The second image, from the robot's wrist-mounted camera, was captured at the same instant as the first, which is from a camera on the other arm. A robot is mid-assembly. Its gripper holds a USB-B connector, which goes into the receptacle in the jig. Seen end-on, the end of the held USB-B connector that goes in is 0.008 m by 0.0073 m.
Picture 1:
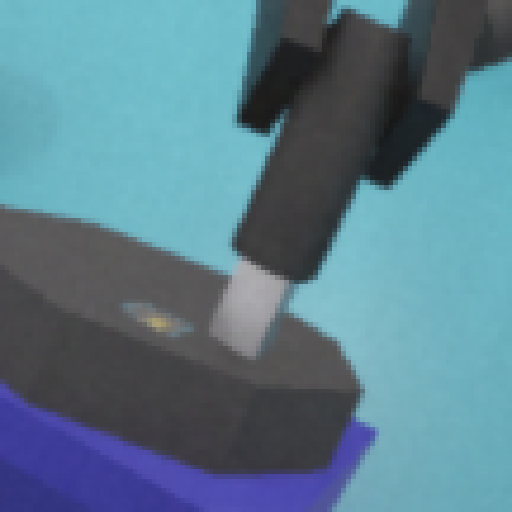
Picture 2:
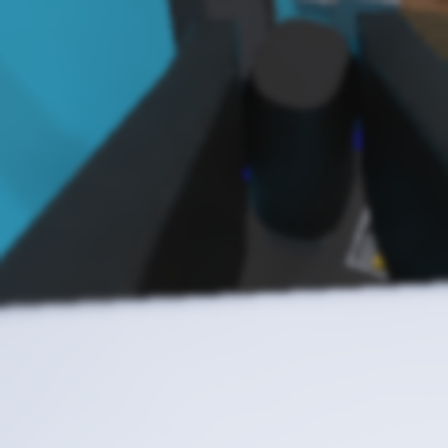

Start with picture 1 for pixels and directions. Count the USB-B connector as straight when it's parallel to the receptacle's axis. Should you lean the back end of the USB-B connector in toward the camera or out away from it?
away
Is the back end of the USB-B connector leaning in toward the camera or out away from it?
toward
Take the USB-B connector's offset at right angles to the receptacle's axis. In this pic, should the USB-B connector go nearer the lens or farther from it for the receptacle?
Farther
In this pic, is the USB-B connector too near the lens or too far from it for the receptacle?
Too near
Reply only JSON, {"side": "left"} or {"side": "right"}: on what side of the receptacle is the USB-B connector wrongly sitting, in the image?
{"side": "right"}
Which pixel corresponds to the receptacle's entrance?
(156, 318)
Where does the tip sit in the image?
(236, 343)
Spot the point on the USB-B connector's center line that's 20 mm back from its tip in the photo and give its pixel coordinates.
(297, 208)
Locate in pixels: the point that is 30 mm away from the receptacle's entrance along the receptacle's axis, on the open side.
(238, 110)
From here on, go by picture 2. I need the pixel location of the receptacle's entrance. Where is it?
(389, 242)
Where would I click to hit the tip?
(304, 225)
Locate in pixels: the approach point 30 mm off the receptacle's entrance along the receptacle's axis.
(406, 162)
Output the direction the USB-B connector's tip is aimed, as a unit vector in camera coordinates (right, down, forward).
[-0.01, 0.46, 0.89]
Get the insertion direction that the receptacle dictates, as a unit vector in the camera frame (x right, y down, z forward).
[-0.03, 0.41, 0.91]
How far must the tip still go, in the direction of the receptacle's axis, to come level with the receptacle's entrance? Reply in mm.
1.4 mm
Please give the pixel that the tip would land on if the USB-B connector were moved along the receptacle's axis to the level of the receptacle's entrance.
(303, 229)
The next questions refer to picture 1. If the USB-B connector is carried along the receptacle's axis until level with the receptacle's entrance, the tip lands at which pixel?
(232, 352)
